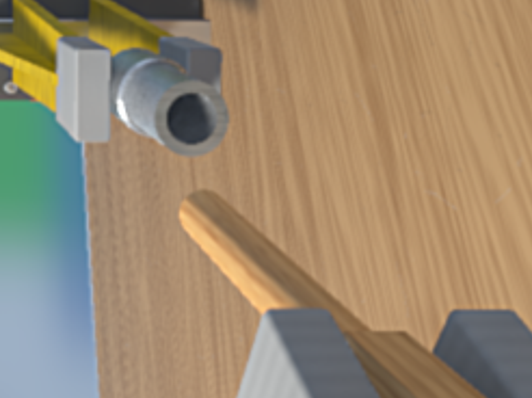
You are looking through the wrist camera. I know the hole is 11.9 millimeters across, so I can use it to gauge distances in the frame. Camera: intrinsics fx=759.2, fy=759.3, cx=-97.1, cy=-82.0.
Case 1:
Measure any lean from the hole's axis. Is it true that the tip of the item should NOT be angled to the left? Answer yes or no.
no
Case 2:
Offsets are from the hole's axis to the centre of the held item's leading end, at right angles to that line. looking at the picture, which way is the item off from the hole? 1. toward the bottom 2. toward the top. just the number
1
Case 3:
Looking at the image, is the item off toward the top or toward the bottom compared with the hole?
It's off toward the bottom of the image.
